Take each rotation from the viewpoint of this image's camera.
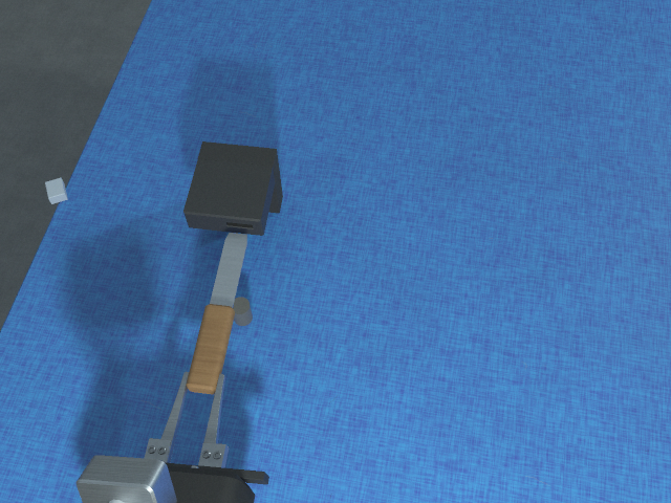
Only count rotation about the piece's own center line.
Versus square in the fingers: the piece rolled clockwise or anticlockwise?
clockwise
